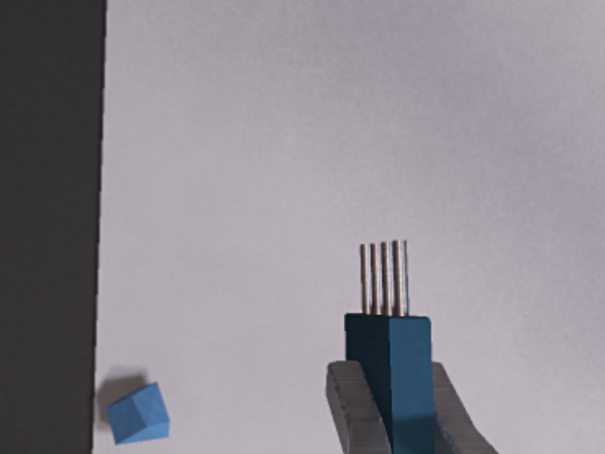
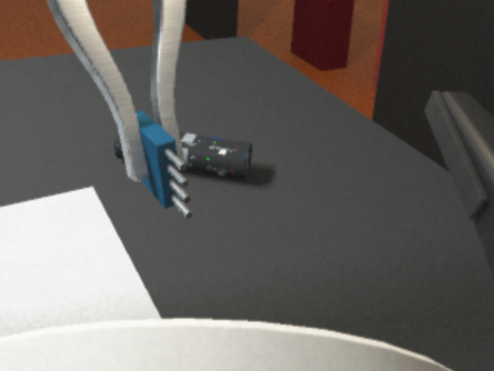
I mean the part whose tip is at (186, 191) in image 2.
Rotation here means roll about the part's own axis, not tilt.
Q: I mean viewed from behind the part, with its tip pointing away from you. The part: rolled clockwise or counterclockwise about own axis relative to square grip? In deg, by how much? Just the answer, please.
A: Clockwise, 5°
